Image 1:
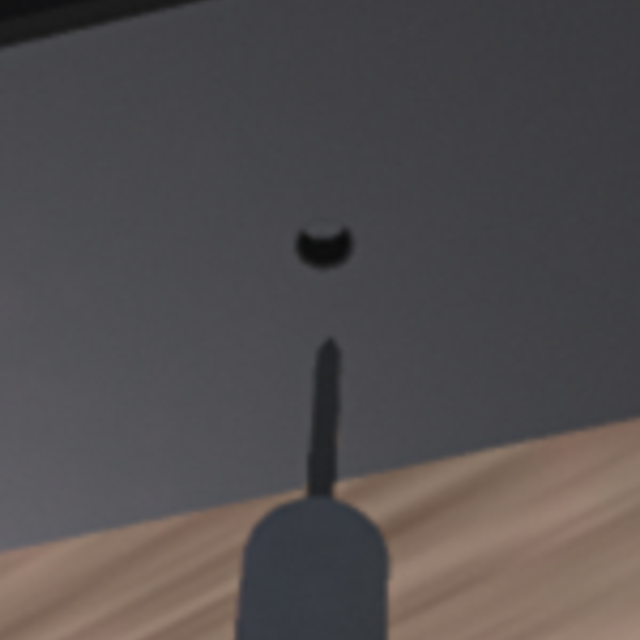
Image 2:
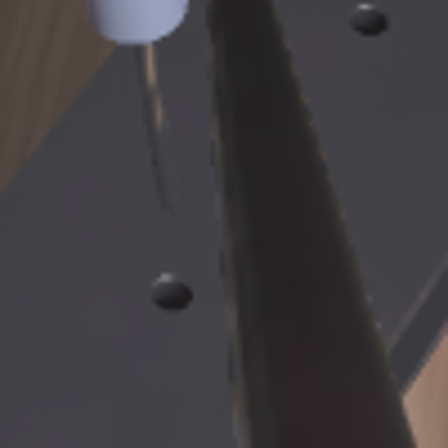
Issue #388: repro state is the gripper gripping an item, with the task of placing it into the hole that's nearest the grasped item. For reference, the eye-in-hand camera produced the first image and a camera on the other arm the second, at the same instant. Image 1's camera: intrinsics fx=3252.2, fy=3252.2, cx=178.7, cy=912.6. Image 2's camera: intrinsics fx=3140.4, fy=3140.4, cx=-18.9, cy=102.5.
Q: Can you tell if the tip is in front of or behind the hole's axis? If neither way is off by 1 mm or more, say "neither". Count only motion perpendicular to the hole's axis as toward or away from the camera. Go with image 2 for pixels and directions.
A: neither
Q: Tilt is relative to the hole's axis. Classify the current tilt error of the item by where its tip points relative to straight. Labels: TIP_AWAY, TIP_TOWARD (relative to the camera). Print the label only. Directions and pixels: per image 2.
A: TIP_TOWARD
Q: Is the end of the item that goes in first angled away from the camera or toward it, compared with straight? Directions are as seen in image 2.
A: toward
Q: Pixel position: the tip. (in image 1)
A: (330, 338)
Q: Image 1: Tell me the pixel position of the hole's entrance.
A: (324, 244)
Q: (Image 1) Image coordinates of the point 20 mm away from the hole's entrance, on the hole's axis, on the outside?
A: (337, 417)
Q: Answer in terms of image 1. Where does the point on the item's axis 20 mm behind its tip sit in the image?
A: (321, 484)
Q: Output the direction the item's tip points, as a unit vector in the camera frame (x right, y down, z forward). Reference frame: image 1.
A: [0.07, -0.58, 0.81]
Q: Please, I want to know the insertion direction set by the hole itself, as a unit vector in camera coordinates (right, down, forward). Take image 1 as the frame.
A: [-0.01, -0.70, 0.71]
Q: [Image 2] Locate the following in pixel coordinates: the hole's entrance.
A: (171, 293)
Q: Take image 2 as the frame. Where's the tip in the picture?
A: (171, 214)
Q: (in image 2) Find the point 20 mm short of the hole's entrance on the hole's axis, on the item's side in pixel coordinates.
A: (184, 173)
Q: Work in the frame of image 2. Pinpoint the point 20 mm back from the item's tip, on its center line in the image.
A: (148, 76)
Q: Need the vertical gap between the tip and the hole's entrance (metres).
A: 0.0125
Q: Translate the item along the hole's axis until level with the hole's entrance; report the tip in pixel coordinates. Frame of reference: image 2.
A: (163, 288)
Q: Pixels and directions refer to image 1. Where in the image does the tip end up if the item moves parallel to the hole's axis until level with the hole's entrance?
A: (323, 233)
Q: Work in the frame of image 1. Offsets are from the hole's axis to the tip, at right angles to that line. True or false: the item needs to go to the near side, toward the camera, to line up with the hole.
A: False
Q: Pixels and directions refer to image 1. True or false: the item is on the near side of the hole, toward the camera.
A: True
